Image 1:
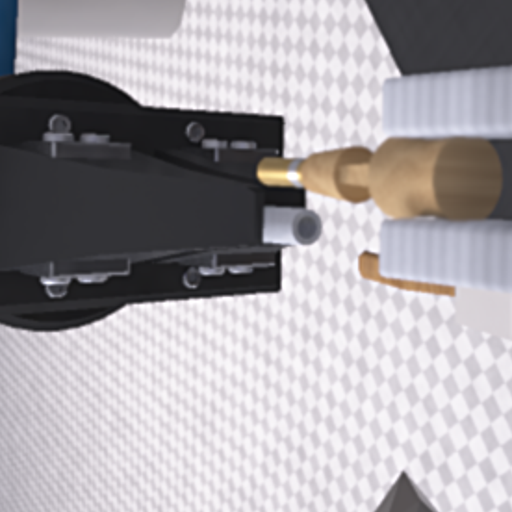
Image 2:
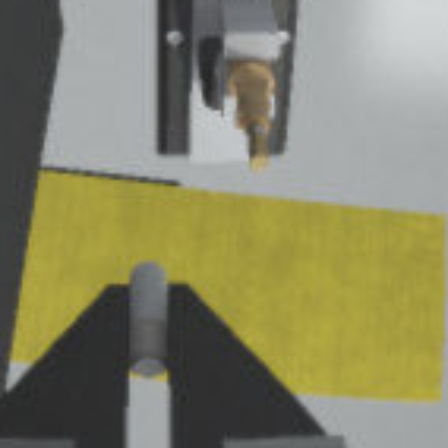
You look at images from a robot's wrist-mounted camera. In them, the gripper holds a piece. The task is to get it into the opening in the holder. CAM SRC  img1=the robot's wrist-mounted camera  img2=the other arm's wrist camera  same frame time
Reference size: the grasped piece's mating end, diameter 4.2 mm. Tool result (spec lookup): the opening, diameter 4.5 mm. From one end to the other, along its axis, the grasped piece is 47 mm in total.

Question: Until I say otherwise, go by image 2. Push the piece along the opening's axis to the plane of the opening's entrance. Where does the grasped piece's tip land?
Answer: (271, 232)
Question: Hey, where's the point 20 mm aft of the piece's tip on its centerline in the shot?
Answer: (254, 114)
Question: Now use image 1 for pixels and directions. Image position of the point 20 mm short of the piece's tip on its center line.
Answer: (341, 173)
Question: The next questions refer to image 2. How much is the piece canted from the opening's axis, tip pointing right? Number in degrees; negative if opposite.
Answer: -3
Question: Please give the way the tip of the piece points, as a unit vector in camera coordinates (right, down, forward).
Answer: [-0.07, 0.52, -0.85]
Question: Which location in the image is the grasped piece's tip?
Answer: (259, 163)
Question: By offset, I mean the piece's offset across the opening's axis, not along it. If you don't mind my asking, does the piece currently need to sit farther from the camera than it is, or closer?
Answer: farther
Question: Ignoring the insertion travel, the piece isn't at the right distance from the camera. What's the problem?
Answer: It's too close to the camera.
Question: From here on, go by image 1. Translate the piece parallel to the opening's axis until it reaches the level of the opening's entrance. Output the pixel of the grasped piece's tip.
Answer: (196, 169)
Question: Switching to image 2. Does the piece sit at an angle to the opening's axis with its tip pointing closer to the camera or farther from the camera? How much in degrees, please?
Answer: 1° closer
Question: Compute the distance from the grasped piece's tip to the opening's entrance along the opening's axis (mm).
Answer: 22.2
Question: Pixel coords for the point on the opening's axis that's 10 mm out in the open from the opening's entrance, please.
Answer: (147, 241)
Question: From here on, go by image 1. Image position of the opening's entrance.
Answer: (307, 227)
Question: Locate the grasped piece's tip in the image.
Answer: (268, 170)
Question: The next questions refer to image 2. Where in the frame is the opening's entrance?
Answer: (148, 275)
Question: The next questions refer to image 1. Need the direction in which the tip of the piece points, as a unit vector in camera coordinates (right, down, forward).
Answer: [-0.67, -0.03, 0.74]
